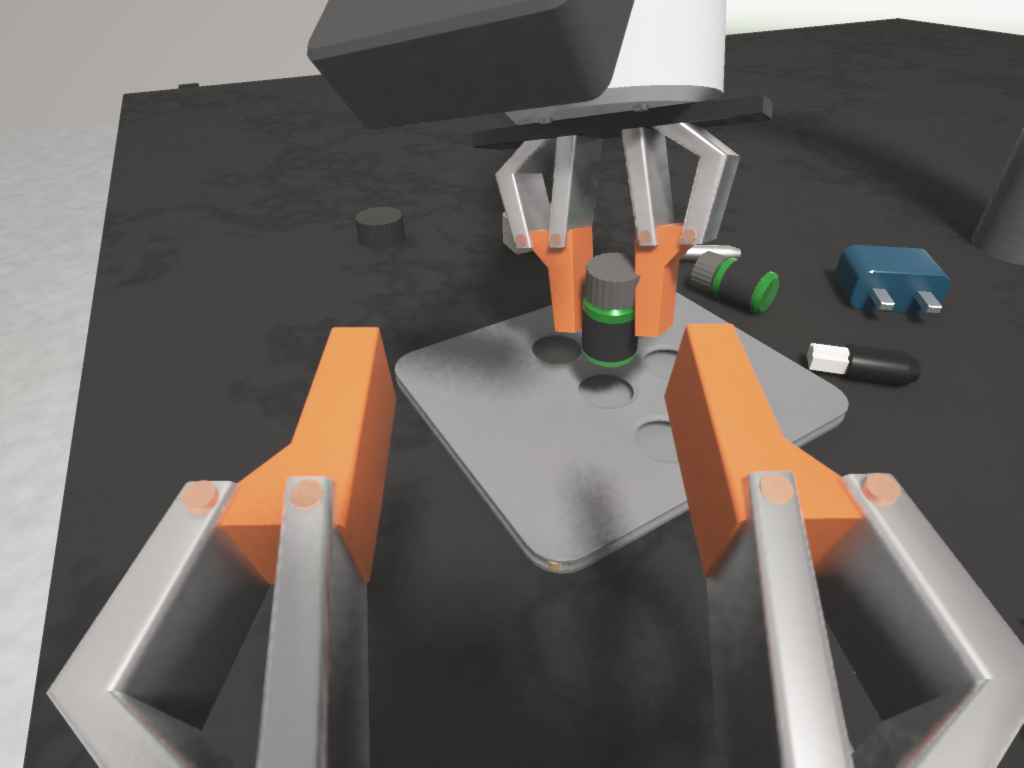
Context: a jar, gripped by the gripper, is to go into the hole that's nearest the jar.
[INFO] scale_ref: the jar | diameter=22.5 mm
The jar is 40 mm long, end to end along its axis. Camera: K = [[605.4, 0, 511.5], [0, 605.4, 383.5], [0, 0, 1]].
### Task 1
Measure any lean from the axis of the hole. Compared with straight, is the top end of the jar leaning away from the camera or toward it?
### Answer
Toward
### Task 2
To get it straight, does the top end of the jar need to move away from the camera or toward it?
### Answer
Away
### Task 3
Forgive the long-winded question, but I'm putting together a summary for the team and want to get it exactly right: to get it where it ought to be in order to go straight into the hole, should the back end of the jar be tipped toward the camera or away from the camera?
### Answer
Away
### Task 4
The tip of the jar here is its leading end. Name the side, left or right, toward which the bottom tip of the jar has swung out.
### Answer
right
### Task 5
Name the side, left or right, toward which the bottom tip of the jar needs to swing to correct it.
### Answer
left
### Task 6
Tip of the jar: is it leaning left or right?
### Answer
Right.
